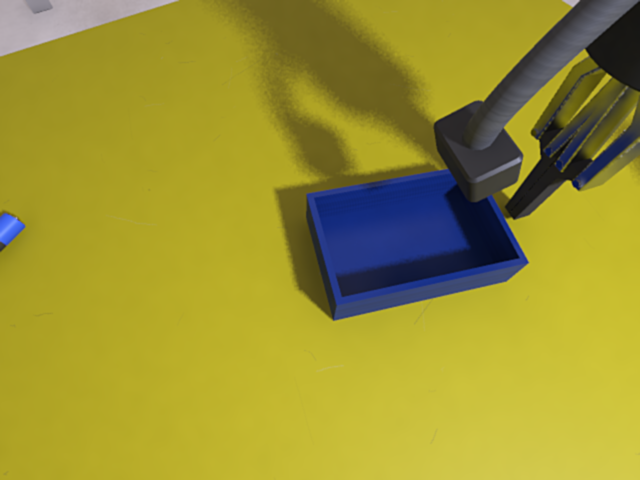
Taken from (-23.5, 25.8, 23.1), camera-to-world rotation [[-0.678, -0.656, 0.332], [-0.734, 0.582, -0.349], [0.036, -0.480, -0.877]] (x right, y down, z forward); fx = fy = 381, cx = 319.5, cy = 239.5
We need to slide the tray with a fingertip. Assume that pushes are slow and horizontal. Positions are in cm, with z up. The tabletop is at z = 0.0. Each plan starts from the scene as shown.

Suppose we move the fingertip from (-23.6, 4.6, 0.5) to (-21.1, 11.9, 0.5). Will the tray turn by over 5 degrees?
Yes

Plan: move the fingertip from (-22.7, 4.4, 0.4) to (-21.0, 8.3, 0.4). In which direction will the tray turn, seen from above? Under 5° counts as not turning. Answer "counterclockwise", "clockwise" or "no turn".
no turn

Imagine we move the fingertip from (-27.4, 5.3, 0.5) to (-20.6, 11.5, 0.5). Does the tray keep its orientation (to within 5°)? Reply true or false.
true

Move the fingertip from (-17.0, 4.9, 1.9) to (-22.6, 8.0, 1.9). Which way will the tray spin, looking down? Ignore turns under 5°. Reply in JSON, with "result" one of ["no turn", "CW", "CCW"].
{"result": "CW"}

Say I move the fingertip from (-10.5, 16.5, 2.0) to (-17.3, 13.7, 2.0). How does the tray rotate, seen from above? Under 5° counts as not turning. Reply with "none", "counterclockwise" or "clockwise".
counterclockwise
